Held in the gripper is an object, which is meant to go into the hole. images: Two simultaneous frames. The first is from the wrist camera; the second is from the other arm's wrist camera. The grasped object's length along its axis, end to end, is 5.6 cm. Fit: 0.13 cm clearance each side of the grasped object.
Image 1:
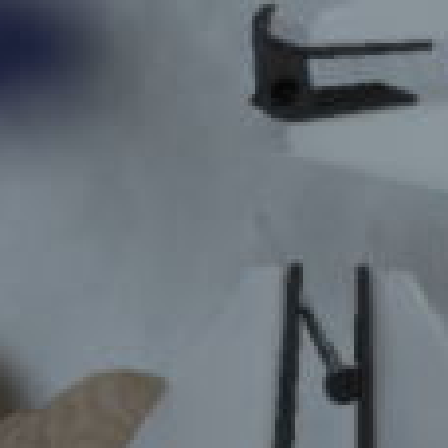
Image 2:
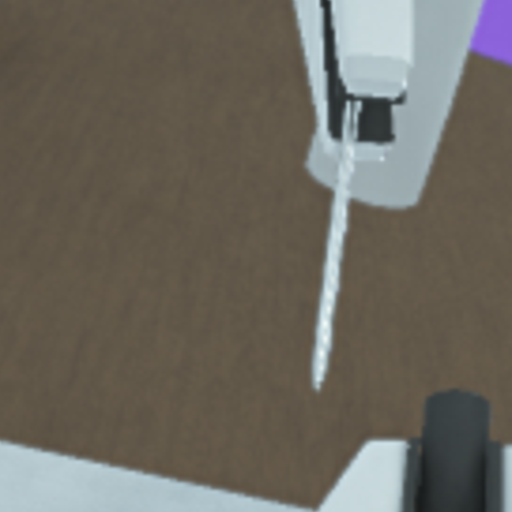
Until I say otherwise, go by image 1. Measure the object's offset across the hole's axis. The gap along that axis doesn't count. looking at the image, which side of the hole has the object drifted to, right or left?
left
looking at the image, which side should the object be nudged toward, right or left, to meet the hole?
right
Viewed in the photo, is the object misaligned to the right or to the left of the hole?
Left
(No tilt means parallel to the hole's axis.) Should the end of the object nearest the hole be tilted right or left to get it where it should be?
right
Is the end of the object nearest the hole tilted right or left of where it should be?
left
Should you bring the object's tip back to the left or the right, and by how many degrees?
The right, 8°
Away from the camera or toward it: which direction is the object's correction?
Toward the camera.
